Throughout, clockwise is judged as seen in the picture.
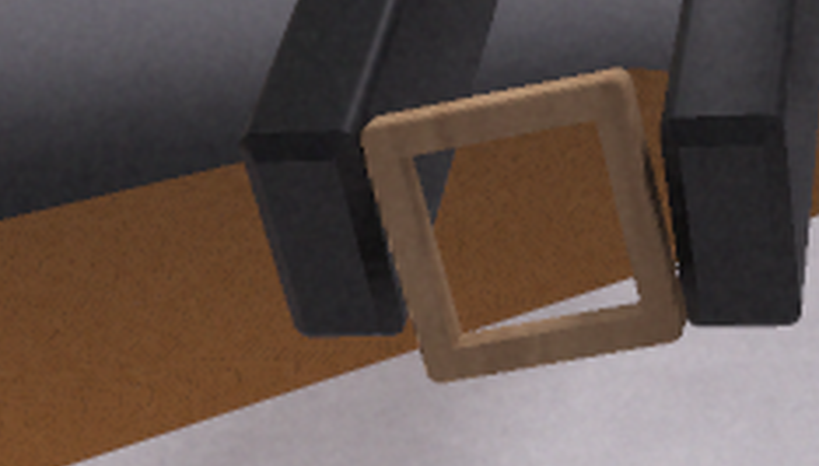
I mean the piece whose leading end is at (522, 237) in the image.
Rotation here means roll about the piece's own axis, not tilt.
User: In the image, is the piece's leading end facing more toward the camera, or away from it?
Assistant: Toward

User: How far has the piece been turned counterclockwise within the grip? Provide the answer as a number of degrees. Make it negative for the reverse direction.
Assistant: 9

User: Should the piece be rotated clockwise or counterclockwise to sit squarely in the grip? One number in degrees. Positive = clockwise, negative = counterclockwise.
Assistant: 9
